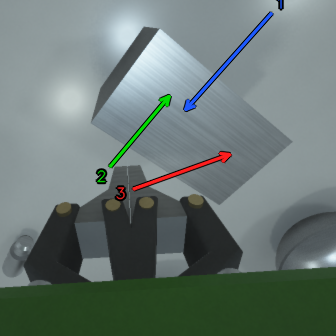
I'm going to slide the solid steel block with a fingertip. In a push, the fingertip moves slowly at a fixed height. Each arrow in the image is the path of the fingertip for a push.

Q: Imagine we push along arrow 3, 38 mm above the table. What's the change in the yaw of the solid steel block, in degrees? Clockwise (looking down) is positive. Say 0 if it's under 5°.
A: -34
